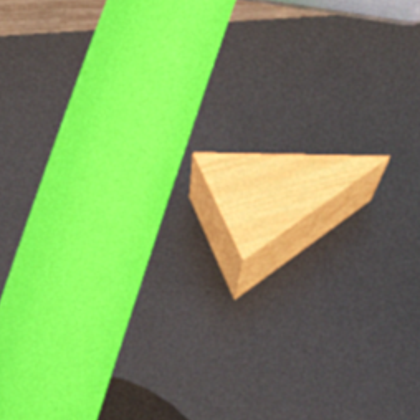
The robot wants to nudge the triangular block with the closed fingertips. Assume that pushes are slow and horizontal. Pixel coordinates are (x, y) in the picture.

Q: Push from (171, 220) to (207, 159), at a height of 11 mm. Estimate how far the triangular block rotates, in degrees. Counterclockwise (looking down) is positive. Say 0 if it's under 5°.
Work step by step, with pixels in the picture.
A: In the picture, it goes mostly up.
The center of mass is at (271, 209). Projected to the push's height, it's at (269, 218).
The push's line passes left of the center of mass.
Pushing up, left of the center of mass, turns it clockwise.
Answer: -24
